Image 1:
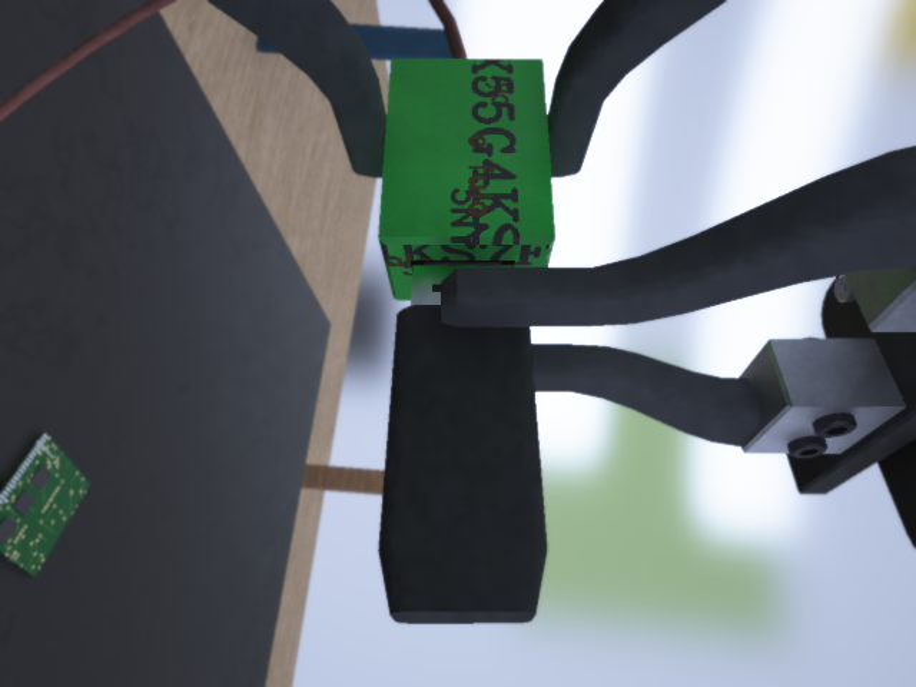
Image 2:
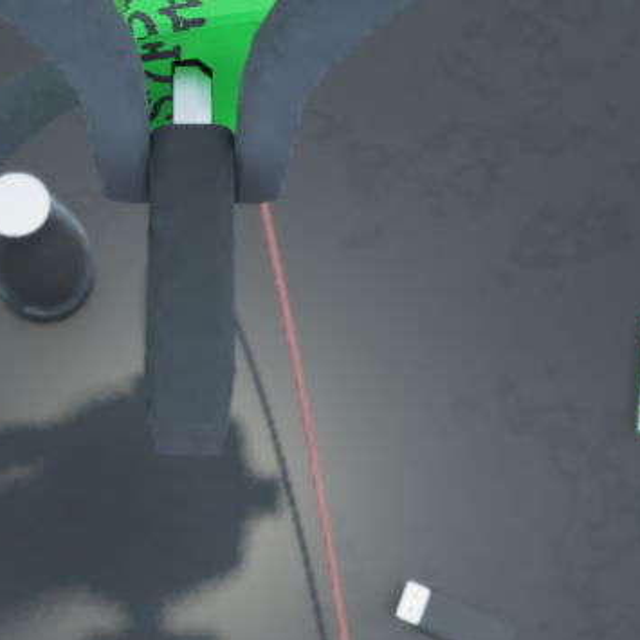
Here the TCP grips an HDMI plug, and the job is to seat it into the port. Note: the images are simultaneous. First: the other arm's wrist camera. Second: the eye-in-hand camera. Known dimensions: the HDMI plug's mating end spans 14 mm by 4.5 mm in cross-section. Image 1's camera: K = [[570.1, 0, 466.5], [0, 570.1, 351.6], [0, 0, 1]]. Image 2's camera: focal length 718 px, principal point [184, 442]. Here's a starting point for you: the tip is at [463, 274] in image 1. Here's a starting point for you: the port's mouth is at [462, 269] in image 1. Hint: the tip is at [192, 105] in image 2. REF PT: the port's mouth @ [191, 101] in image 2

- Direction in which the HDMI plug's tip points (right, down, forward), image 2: [0.01, -0.97, 0.25]
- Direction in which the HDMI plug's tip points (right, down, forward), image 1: [0.00, -0.84, 0.54]
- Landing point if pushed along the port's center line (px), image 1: [463, 270]
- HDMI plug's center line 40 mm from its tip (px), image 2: [189, 398]
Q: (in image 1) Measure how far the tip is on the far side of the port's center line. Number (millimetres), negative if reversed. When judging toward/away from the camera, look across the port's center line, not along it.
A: 0.0
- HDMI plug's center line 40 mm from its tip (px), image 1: [463, 565]
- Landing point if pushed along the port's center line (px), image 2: [191, 101]
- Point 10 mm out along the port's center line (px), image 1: [462, 333]
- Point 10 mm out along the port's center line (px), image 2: [204, 167]
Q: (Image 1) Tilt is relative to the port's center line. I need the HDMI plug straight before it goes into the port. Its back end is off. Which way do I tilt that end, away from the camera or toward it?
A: Away from the camera.
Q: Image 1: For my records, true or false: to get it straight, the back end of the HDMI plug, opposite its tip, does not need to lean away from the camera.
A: False
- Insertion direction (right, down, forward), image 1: [0.00, -0.92, 0.38]
